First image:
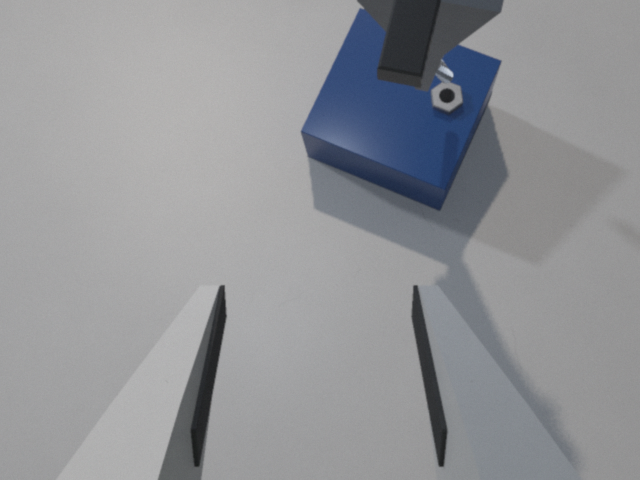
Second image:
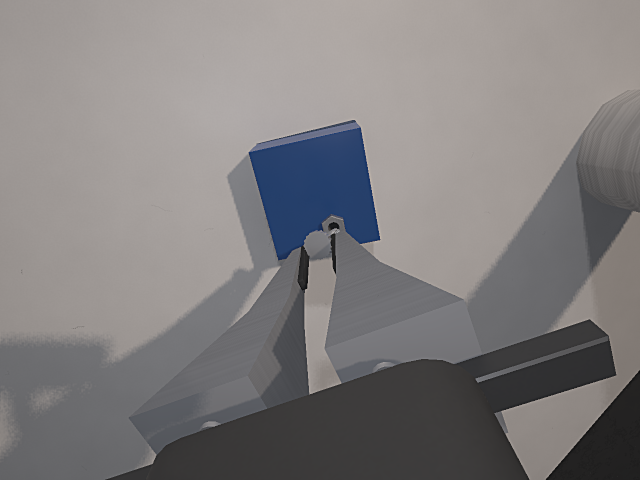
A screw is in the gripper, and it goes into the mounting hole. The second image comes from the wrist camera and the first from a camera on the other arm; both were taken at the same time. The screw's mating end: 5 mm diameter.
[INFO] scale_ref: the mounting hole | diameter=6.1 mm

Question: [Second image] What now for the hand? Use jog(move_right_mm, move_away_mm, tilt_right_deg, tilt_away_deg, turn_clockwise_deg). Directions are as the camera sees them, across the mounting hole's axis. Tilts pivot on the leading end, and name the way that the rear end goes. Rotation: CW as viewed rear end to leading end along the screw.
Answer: jog(-0.8, 1.8, 15, 12, 0)
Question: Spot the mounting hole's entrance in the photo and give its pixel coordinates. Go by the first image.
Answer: (447, 95)
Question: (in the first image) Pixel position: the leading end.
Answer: (446, 77)
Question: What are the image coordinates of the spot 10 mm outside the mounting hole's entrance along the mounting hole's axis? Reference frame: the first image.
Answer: (449, 84)
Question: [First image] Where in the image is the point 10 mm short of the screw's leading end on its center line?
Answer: (440, 69)
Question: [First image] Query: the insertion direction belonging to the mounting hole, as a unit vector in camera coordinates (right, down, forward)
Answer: [0.08, 0.22, 0.97]
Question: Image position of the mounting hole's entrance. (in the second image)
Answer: (333, 227)
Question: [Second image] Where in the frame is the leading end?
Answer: (335, 233)
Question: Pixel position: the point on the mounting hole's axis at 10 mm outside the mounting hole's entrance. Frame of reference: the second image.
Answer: (334, 234)
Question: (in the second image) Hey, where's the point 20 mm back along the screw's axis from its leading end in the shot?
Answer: (325, 240)
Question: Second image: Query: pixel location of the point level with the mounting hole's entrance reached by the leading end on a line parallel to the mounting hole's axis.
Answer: (334, 224)
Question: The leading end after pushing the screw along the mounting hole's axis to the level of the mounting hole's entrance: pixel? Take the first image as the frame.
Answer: (444, 91)
